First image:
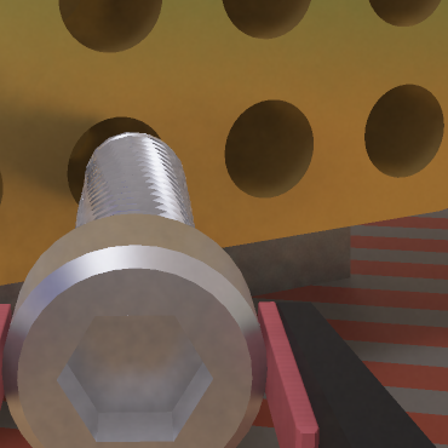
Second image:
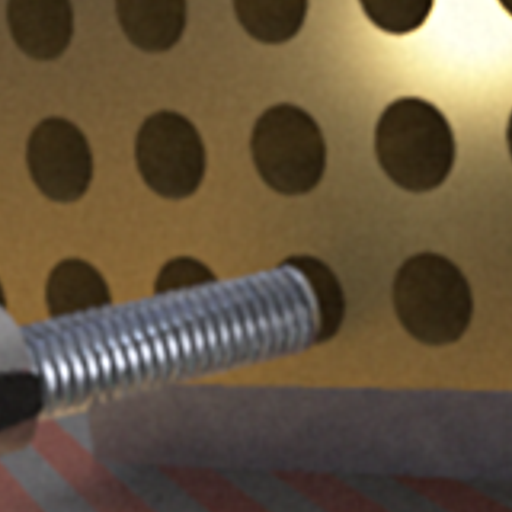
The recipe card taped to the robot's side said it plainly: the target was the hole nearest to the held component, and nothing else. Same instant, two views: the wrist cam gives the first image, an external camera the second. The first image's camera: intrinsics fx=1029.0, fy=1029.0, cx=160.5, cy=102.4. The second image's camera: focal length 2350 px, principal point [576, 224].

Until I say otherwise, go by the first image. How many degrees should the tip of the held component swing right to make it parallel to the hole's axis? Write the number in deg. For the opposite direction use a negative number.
-21

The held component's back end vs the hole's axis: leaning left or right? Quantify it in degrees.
21 degrees left

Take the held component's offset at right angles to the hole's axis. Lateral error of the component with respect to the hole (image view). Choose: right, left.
Right

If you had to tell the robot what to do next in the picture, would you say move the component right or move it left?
I'd say move it left.

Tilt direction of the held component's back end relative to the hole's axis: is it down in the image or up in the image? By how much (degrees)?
1 degree down

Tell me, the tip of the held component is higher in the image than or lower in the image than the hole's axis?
lower

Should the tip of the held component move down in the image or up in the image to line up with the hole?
up
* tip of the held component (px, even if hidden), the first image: [134, 179]
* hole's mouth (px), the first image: [118, 169]
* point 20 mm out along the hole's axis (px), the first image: [156, 193]
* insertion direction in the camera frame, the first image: [-0.38, -0.16, 0.91]
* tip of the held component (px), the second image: [296, 309]
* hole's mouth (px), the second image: [306, 300]
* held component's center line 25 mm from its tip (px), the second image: [199, 332]
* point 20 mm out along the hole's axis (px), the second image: [251, 318]
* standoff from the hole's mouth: 5.6 mm
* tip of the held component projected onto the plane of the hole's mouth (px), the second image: [311, 304]
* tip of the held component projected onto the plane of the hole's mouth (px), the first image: [124, 173]

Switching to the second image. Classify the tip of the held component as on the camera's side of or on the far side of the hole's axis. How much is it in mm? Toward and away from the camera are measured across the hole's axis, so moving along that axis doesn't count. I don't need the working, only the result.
1.0 mm to the camera's side

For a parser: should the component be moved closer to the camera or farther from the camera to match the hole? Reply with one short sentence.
It should be moved farther from the camera.
